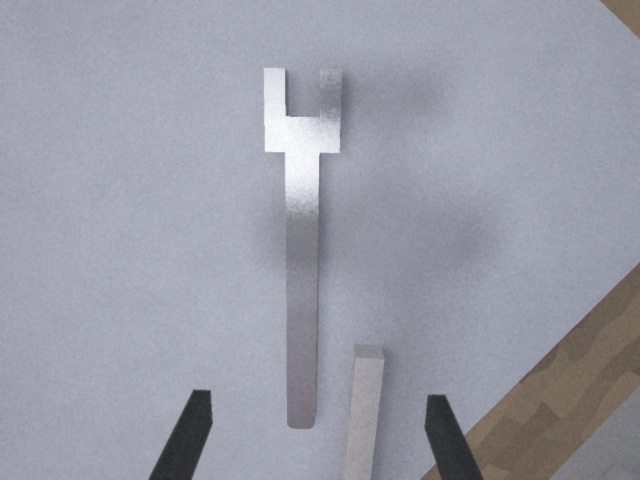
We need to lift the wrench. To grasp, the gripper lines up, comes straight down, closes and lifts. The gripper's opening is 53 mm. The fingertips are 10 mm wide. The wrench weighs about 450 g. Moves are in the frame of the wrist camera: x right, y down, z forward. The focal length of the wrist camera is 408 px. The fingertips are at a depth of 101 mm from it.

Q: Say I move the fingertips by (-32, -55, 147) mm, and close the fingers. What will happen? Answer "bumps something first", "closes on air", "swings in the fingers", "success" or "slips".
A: bumps something first

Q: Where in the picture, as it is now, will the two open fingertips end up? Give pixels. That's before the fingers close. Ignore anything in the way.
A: (223, 217) and (310, 218)

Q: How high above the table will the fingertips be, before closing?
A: 6 mm

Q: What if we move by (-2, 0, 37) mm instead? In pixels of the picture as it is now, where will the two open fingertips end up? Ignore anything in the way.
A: (235, 361) and (390, 364)

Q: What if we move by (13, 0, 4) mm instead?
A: (265, 400) and (471, 404)

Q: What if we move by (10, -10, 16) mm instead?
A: (262, 350) and (447, 354)

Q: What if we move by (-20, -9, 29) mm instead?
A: (174, 341) and (340, 344)

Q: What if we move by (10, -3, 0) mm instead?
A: (254, 394) and (467, 398)

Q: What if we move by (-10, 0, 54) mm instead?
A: (224, 348) and (362, 351)

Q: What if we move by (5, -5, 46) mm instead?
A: (260, 340) and (406, 343)

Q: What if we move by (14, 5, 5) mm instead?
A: (271, 418) and (474, 422)
